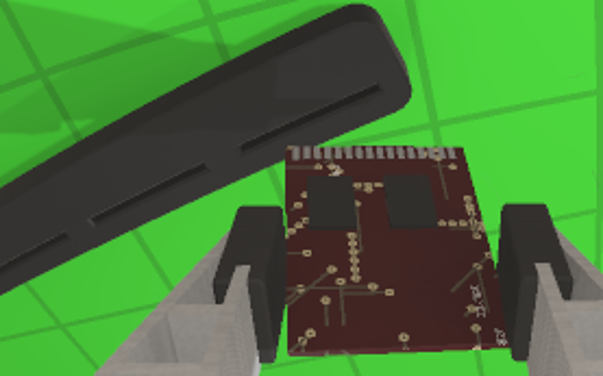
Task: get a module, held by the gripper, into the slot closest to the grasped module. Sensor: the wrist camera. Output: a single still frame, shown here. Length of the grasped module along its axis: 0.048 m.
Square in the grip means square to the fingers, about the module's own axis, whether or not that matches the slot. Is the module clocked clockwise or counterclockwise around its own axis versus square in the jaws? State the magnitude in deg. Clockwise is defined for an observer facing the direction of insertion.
5° clockwise

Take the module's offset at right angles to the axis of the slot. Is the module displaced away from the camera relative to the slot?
No

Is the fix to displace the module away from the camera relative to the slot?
Yes

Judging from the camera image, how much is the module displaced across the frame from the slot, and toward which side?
13 mm toward the right

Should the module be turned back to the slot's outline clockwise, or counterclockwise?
counterclockwise

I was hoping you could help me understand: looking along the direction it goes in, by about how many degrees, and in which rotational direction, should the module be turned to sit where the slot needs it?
29° counterclockwise

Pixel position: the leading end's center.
x=375, y=148

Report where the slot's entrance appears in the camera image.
x=306, y=120

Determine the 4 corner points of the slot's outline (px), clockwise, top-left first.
x=236, y=148, x=377, y=85, x=381, y=92, x=241, y=154

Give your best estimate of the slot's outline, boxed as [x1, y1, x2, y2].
[236, 85, 381, 154]

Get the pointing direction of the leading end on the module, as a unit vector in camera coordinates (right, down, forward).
[-0.11, -0.75, 0.66]

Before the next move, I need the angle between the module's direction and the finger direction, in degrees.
15

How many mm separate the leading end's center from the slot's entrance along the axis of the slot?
19 mm

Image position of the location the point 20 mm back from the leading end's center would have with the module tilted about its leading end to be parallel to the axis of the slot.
x=385, y=219

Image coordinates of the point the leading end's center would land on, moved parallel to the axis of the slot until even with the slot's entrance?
x=366, y=93
